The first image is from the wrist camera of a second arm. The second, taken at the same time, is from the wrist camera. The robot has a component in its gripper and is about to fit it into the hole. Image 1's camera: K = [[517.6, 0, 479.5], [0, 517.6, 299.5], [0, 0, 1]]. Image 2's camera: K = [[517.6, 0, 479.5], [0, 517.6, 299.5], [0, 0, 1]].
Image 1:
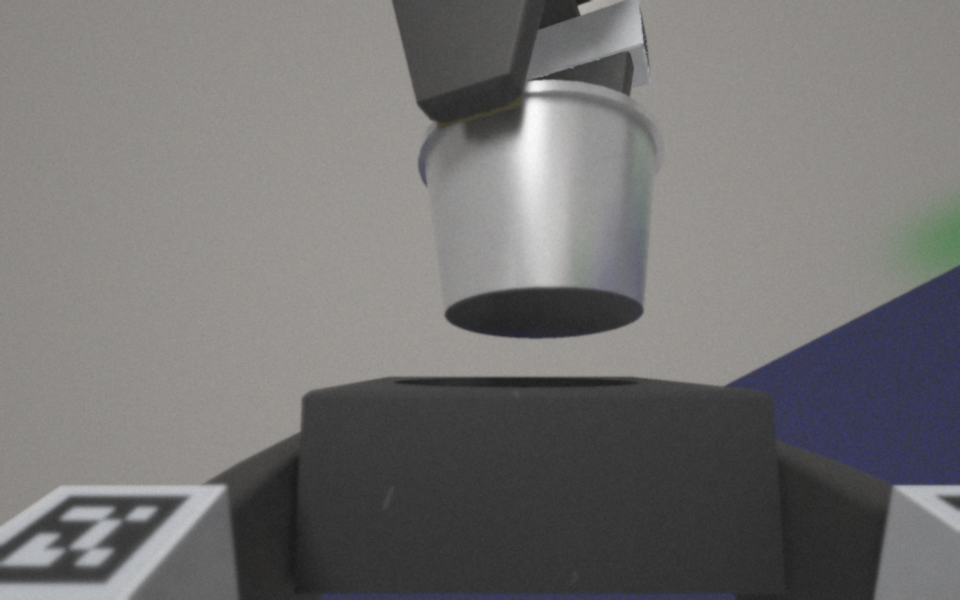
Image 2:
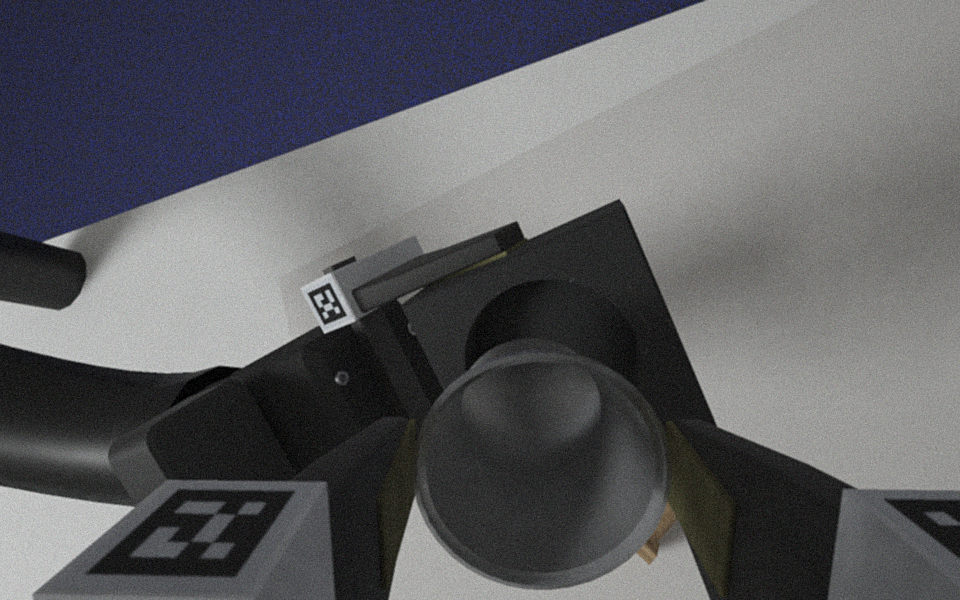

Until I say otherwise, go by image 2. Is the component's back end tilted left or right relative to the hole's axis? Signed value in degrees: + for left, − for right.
-9

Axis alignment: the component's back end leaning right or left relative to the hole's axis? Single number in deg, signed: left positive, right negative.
-9
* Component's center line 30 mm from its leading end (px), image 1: (538, 181)
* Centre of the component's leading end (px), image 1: (542, 317)
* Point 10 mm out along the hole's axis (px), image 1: (513, 333)
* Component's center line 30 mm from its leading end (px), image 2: (539, 465)
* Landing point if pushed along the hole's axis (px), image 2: (535, 388)
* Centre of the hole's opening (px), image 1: (514, 381)
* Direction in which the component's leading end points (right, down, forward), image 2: [0.04, -0.19, 0.98]
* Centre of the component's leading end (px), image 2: (530, 408)
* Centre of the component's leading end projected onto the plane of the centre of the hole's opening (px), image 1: (543, 382)
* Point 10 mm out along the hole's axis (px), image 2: (546, 379)

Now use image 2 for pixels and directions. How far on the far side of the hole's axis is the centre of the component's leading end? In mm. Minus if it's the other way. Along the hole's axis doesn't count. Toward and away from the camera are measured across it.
8
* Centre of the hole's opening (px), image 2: (549, 364)
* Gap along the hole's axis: 13 mm

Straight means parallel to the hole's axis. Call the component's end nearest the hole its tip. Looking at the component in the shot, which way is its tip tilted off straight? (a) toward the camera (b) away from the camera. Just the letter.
b

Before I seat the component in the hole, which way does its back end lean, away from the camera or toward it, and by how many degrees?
Toward the camera, by 6 degrees.

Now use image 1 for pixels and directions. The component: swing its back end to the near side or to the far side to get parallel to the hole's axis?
Near side

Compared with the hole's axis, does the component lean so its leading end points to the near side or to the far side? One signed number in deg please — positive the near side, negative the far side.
10

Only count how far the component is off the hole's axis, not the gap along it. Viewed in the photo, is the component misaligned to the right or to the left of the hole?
Right
